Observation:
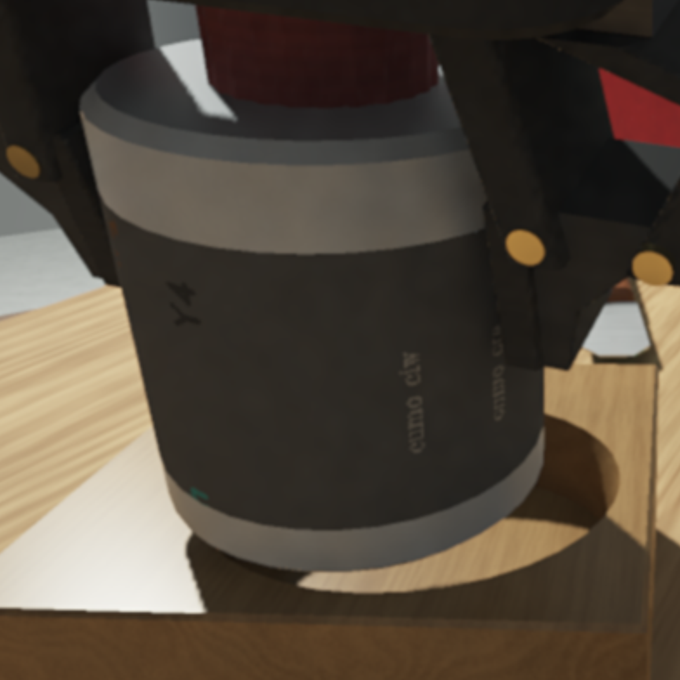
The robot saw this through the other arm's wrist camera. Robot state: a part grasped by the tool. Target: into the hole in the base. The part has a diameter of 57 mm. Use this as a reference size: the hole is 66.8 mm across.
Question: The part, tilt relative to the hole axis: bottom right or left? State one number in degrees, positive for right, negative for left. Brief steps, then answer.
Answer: Bottom at (364, 461)
50 mm back along its center line: (334, 156)
If it were straight, that would be at (330, 141)
The difference has a component of 3.6 px right
At about 7.6 px/mm, that's 3.6 / 7.6 = 0.5 mm
Its top leans asin(0.5 / 50) = 1° that way, so its bottom points left
=> -1

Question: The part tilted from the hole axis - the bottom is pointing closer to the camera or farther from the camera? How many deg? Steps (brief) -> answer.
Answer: If it were straight, the part would be seen about 65° from end-on
It's seen about 55° from end-on
Its top leans 65 - 55 = 10° closer to the camera, so its bottom points farther from the camera
=> farther, 10 degrees

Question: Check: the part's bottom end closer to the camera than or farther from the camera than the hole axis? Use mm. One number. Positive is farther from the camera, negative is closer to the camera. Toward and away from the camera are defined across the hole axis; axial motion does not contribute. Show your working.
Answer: Bottom at (364, 461), hole at (419, 478)
Gap along the axis ≈ 5.0 mm
Pushed straight in, it lands at (367, 489)
Its miss has a component of 4.7 px closer to the camera
Scale that way ≈ 2.76 px/mm
Offset = 4.7 / 2.76 = 1.7 mm
=> -1.7

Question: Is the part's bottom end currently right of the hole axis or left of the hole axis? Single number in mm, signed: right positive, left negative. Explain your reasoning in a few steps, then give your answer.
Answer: Bottom at (364, 461), hole at (419, 478)
Gap along the axis ≈ 5.0 mm
Pushed straight in, it lands at (367, 489)
Its miss has a component of 52.3 px left
Scale that way ≈ 6.32 px/mm
Offset = 52.3 / 6.32 = 8.3 mm
=> -8.3
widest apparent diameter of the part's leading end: 347 px
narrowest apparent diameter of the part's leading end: 192 px
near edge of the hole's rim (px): (435, 587)
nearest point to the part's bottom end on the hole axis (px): (416, 451)
